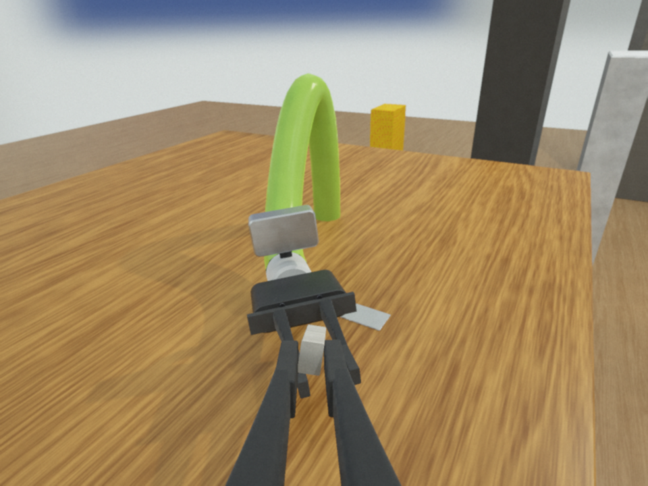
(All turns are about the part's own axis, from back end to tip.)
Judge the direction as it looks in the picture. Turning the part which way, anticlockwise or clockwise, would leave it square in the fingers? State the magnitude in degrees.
anticlockwise, 9.0°
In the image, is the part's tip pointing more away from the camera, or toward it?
away
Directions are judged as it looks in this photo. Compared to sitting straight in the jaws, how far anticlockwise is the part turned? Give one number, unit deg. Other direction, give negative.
-9.0
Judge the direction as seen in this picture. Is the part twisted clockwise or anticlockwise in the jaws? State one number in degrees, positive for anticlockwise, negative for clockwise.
-9.0
